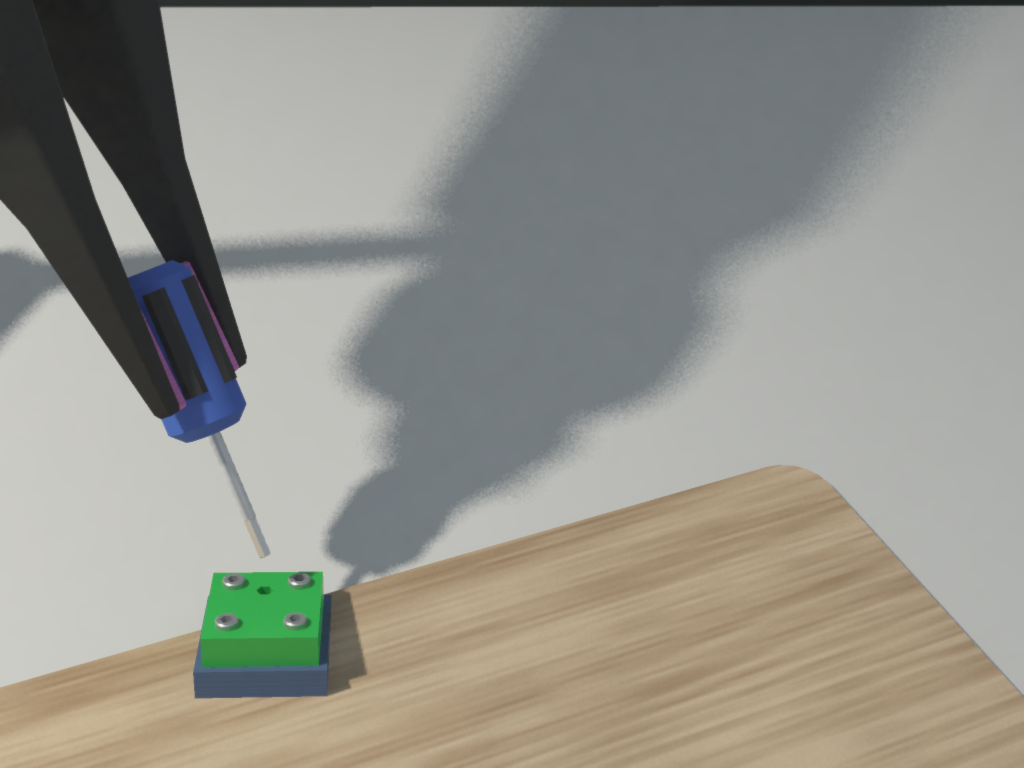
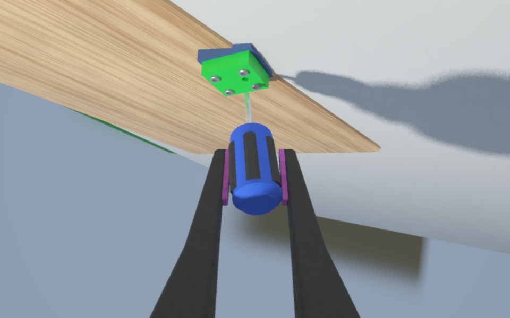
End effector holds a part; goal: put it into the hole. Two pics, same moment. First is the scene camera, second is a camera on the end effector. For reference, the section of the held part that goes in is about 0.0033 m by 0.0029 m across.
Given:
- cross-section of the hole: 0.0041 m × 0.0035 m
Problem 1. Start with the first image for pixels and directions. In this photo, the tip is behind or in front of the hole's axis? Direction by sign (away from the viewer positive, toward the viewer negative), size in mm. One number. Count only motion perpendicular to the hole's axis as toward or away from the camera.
0.8
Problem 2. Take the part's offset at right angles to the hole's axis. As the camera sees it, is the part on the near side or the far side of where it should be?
the far side
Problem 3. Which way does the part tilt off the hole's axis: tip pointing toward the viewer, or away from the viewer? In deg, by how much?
20 degrees toward
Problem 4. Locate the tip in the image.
(265, 555)
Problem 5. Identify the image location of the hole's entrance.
(265, 589)
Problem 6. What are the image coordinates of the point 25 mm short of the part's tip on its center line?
(225, 460)
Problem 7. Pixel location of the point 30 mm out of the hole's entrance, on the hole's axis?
(260, 481)
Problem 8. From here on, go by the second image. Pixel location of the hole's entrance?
(245, 79)
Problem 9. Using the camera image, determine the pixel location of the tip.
(246, 94)
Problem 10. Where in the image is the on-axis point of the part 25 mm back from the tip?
(249, 124)
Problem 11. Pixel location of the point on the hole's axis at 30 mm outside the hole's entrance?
(243, 130)
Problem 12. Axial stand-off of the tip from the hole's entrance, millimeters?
9.2 mm
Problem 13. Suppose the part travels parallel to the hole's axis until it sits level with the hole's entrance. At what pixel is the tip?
(247, 79)
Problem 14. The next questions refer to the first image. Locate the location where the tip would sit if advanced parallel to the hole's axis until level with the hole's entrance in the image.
(267, 588)
